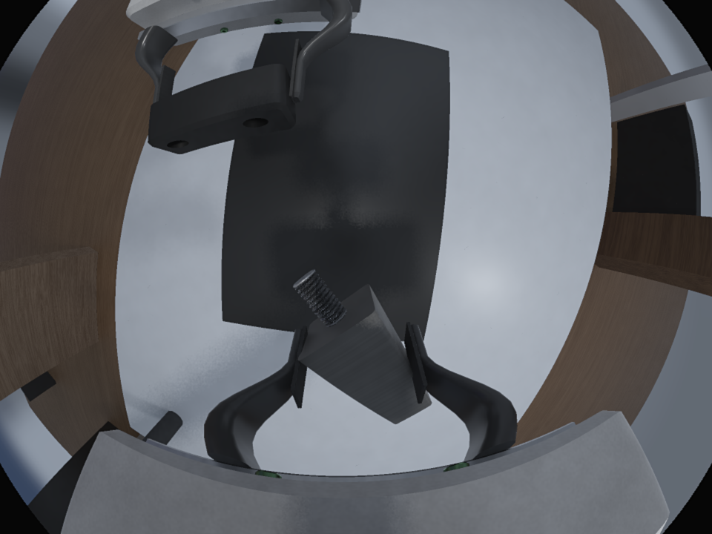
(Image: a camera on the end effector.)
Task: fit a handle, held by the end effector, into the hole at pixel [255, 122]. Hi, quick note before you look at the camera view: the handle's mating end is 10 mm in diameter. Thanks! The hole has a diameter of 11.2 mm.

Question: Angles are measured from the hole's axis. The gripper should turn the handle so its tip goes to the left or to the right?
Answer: So the tip goes to the right.

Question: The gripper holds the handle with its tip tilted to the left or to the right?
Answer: The tip is tilted to the left.

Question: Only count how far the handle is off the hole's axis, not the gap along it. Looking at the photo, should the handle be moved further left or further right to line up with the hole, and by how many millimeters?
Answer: Further left, 13.2 mm

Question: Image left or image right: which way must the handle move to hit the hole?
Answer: Image left

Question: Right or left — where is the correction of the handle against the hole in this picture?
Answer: Left

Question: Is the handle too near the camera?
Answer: Yes

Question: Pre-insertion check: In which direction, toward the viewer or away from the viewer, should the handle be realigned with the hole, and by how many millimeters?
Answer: Away from the viewer, 22.8 mm
